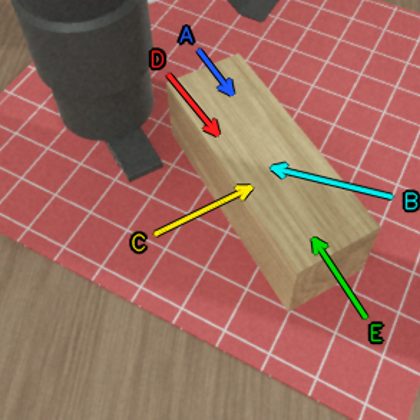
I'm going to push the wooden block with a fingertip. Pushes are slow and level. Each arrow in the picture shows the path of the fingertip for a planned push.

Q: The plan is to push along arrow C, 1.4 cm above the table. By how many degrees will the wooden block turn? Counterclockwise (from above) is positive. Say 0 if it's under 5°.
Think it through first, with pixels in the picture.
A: The push goes from [156, 233] to [250, 187].
In the picture, it goes mostly right.
The center of mass is at [261, 173]. Projected to the push's height, it's at [260, 185].
The push's line passes through the center of mass.
Pushing right, through the center of mass, slides it with almost no turn.
Answer: 0
